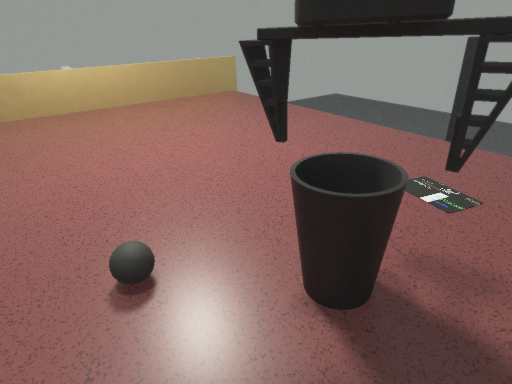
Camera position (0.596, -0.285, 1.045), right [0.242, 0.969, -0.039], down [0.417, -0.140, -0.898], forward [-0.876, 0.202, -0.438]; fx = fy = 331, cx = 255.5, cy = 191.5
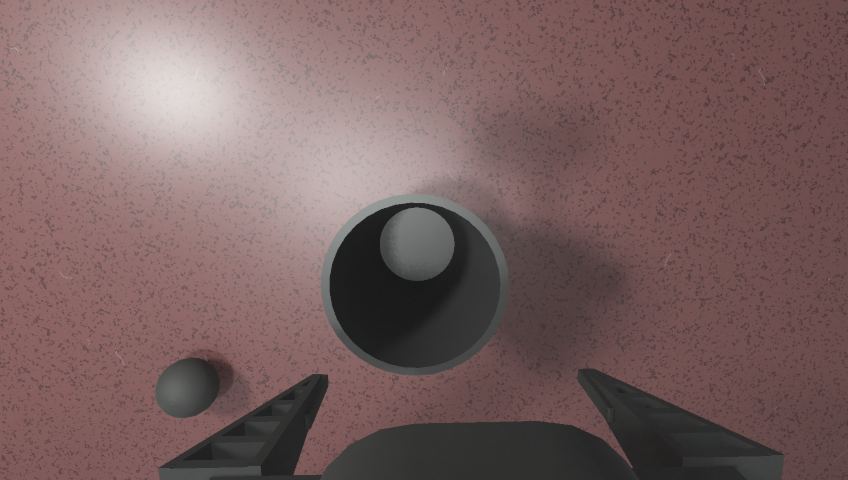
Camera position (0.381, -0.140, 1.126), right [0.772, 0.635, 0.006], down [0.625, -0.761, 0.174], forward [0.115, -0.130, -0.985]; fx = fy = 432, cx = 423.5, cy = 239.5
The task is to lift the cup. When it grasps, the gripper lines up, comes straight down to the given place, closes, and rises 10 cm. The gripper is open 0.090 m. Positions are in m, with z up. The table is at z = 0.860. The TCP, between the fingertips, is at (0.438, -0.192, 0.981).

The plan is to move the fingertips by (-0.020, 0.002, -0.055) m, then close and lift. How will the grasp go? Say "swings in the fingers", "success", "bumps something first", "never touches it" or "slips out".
success

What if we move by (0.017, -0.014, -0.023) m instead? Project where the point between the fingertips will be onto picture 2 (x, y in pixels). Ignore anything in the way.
(459, 399)

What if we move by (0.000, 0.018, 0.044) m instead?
(511, 408)
